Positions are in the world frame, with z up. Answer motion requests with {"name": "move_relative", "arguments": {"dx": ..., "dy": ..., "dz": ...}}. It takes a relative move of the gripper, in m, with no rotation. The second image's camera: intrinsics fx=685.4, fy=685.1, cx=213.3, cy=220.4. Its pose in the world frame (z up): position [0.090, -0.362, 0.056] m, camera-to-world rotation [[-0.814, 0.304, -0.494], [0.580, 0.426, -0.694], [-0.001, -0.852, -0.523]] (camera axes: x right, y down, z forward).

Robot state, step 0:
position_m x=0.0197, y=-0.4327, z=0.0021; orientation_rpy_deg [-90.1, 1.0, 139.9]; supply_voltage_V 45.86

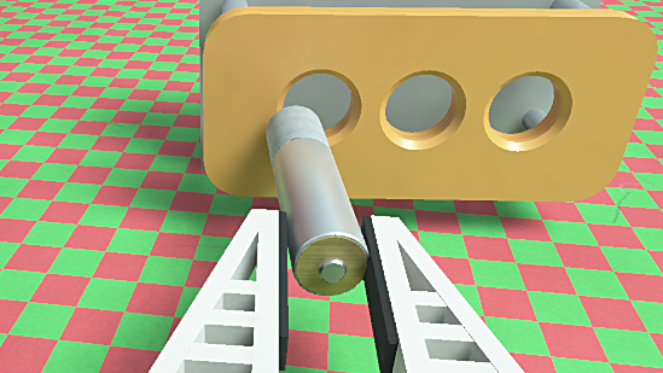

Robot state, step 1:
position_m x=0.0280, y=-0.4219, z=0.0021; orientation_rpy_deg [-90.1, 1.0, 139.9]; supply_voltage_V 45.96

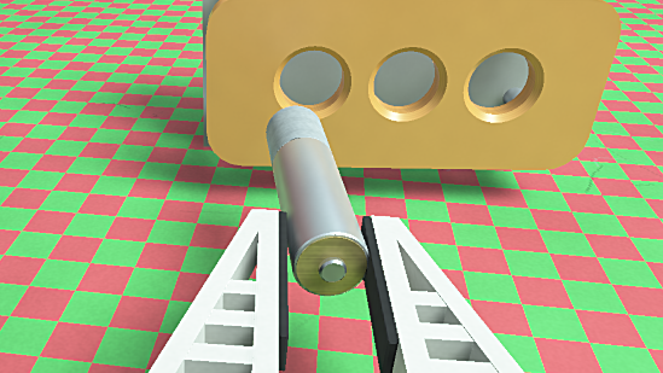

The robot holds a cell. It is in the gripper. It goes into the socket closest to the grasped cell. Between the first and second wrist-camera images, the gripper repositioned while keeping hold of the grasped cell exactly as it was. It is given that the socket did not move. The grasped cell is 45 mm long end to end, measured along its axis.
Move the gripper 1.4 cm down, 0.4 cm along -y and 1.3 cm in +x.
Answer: {"name": "move_relative", "arguments": {"dx": 0.0130, "dy": -0.0040, "dz": -0.0140}}
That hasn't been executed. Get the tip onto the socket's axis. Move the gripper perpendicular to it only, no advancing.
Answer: {"name": "move_relative", "arguments": {"dx": -0.0035, "dy": 0.0027, "dz": 0.0041}}
